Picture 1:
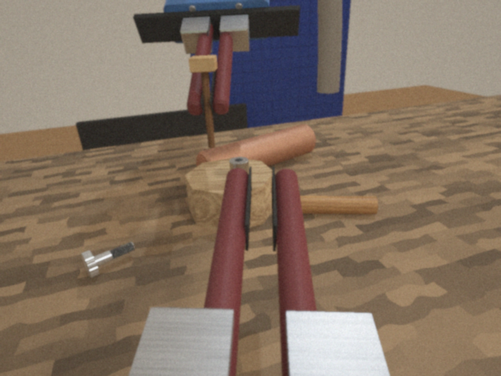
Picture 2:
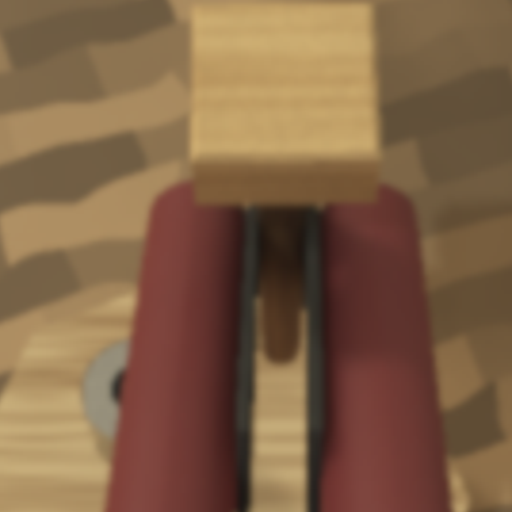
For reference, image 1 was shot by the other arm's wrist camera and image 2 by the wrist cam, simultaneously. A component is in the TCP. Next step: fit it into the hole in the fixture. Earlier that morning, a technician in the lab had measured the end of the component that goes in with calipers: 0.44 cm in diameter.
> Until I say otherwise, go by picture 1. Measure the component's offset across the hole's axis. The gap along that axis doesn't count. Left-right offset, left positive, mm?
16.7 mm
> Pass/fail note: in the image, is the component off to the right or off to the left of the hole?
Off to the left
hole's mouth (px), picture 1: (238, 159)
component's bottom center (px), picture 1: (211, 147)
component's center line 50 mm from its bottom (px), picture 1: (203, 64)
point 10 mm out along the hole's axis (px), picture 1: (237, 145)
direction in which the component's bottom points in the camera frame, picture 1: [0.05, 0.90, 0.44]
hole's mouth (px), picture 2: (135, 388)
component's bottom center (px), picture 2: (281, 347)
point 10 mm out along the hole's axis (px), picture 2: (127, 355)
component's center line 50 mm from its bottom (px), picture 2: (284, 106)
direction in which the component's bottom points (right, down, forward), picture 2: [0.02, 0.43, 0.90]
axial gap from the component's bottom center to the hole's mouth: 9.9 mm
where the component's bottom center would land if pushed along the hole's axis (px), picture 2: (280, 379)
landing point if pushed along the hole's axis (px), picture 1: (213, 161)
